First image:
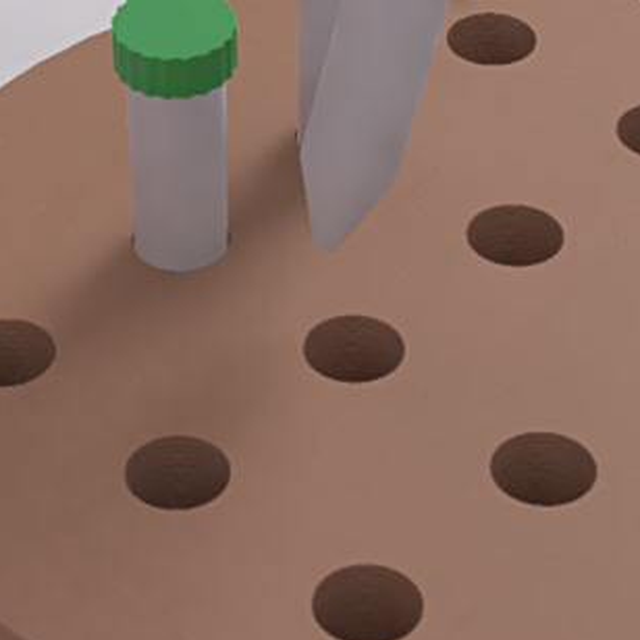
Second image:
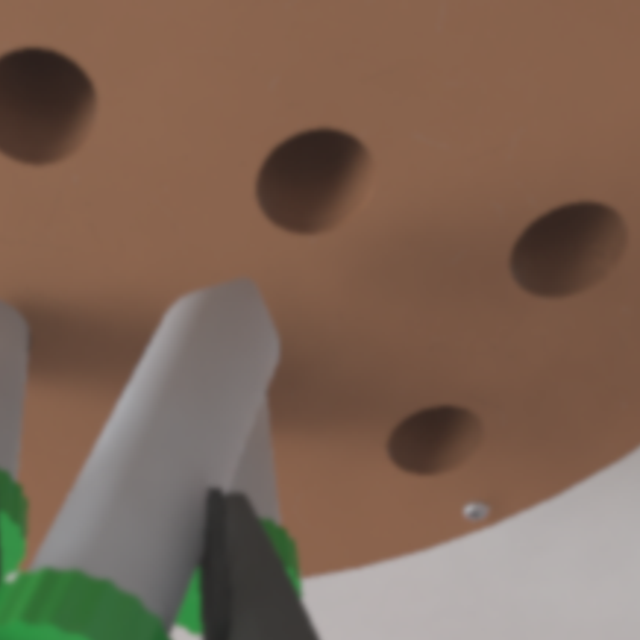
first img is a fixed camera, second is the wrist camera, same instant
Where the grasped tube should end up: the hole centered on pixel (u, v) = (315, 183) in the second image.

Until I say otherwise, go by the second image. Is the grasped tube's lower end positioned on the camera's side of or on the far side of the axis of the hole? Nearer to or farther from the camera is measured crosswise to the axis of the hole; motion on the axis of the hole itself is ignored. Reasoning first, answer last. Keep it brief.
The second image: tip at [244, 290], hole at [315, 183]
The first image: tip at [326, 245], hole at [353, 348]
Let g be the gap along the axis, d the offset away from the second image's camera, and s the offset to the right in the second image
s ≈ -13.8 mm
In the second image it looks 13.6 mm out along the axis: 0.54 g + 0.84 d + 0.05 s = 13.6
In the first image it looks 19.5 mm out along the axis: 0.75 g + 0.14 d - 0.65 s = 19.5
Solving: g = 12.3 mm, d = 9.1 mm
So: far side

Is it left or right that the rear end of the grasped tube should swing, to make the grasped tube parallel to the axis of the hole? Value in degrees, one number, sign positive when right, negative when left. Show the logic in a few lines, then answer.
Tip at [244, 290]
50 mm back along its center line: [160, 471]
If it were straight, that would be at [267, 513]
The difference has a component of 97.3 px left
At about 7.34 px/mm, that's 97.3 / 7.34 = 13.3 mm
Its rear end leans asin(13.3 / 50) = 15° that way, so its tip points right
So: +15

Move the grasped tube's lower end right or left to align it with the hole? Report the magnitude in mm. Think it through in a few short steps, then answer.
Tip at [244, 290], hole at [315, 183]
Gap along the axis ≈ 12.3 mm
Pushed straight in, it lands at [239, 246]
Its miss has a component of 83.9 px left
Scale that way ≈ 6.08 px/mm
Offset = 83.9 / 6.08 = 13.8 mm
So: right, 13.8 mm

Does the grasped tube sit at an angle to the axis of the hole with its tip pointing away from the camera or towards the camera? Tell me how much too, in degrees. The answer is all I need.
away, 10 degrees

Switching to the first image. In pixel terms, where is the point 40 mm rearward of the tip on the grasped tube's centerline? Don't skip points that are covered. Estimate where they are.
[380, 52]

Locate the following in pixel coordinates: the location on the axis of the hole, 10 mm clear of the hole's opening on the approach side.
[355, 308]

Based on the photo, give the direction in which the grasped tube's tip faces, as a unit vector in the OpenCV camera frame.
[-0.23, 0.80, 0.56]

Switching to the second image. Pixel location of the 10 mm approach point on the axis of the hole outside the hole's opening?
[321, 218]

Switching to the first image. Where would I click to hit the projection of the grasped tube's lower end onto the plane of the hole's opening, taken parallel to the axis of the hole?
[325, 294]

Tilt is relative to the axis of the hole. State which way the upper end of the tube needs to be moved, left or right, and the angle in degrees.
Left, 13 degrees

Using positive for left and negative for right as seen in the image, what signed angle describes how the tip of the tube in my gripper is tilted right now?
13°

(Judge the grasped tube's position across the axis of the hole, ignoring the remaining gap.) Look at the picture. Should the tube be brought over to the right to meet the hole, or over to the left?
right

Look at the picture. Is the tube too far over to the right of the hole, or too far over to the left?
left
